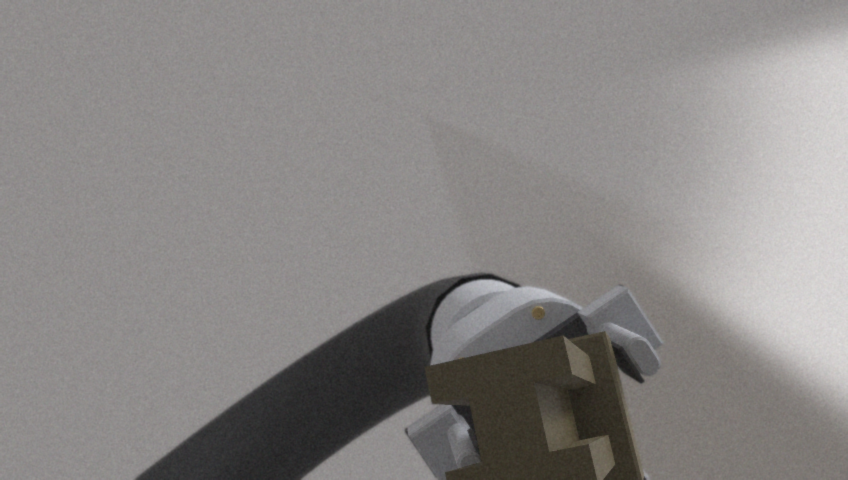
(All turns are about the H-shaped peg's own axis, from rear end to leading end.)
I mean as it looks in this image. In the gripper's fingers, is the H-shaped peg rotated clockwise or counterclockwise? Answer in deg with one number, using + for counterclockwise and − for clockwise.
-22
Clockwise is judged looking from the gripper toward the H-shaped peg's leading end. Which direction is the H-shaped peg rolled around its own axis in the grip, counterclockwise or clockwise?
Counterclockwise
